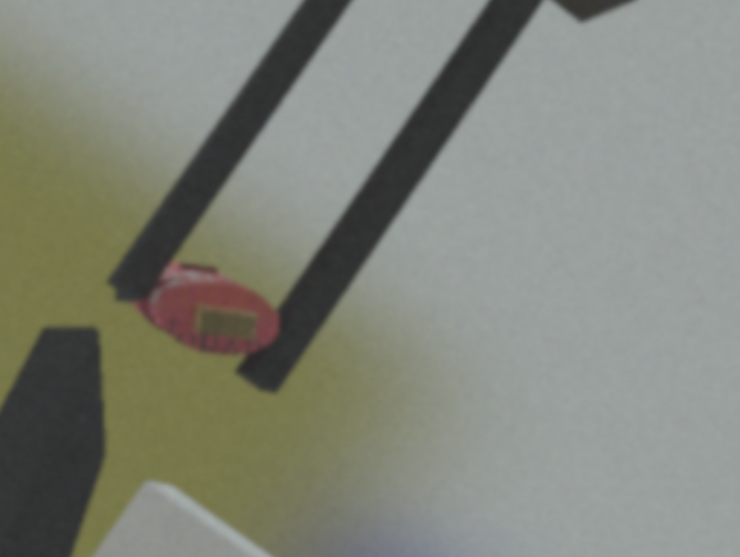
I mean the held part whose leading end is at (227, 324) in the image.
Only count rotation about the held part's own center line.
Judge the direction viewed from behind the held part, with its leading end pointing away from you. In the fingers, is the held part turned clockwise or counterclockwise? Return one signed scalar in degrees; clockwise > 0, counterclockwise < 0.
27
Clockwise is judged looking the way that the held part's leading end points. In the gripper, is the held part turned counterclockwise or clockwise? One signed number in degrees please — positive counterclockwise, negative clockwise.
-27
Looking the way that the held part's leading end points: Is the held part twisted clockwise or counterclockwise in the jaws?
clockwise
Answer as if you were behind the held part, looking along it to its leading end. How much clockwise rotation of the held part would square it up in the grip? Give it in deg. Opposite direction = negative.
-27
